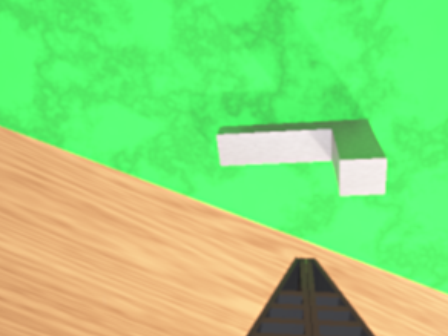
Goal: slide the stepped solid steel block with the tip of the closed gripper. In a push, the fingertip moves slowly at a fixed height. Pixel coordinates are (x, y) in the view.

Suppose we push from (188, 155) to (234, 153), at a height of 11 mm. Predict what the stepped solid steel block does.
It slides along with almost no turn.
